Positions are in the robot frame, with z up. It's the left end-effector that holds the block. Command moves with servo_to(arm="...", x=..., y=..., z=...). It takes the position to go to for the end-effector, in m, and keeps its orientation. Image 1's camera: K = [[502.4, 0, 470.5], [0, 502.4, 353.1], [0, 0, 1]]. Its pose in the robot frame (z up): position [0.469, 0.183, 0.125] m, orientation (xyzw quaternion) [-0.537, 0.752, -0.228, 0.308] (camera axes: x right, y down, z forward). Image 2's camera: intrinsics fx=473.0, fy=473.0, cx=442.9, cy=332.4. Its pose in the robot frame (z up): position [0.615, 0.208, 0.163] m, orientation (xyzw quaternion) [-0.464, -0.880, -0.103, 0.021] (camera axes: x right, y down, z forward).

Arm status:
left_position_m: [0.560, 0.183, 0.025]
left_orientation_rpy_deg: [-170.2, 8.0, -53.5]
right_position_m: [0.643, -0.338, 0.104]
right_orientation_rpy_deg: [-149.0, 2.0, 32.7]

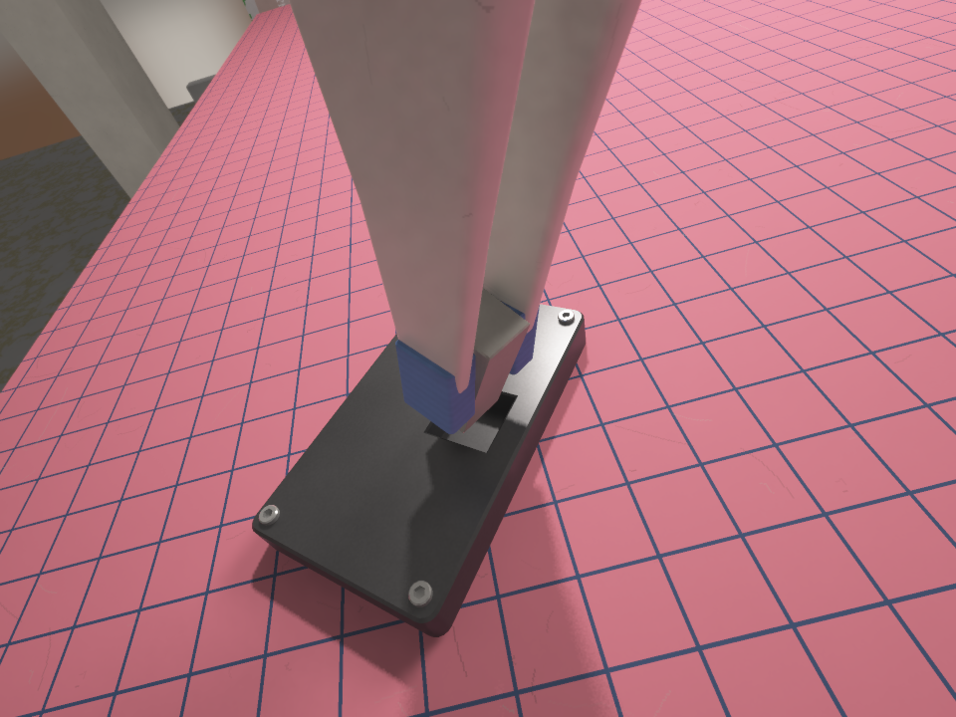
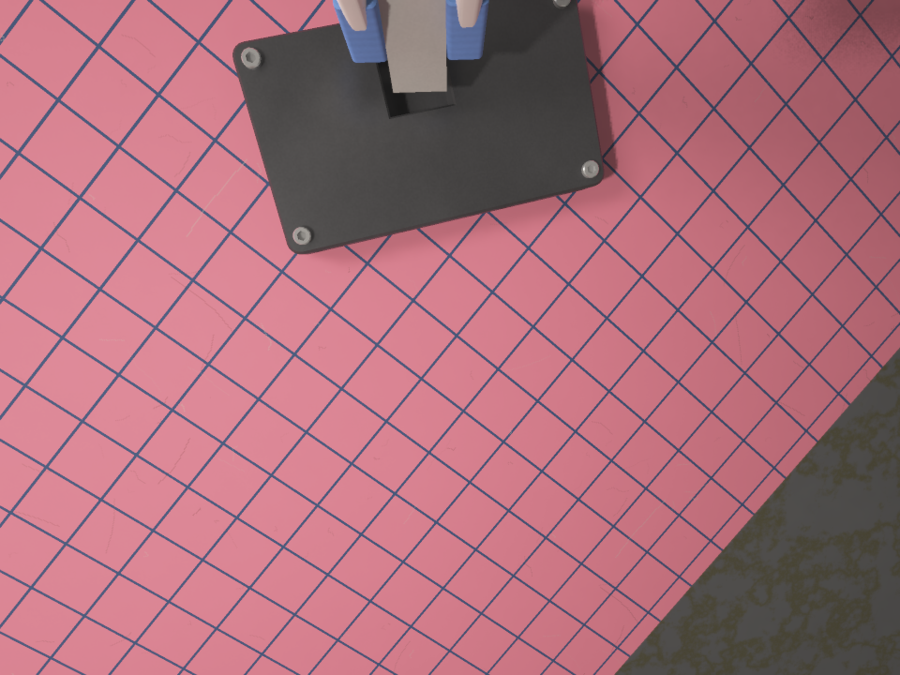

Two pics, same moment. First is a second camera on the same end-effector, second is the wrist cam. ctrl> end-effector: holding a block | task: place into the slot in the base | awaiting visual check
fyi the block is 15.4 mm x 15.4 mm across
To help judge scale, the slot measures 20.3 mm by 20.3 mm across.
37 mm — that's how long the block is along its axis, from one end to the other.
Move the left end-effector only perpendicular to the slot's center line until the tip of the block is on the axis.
servo_to(arm="left", x=0.560, y=0.182, z=0.025)
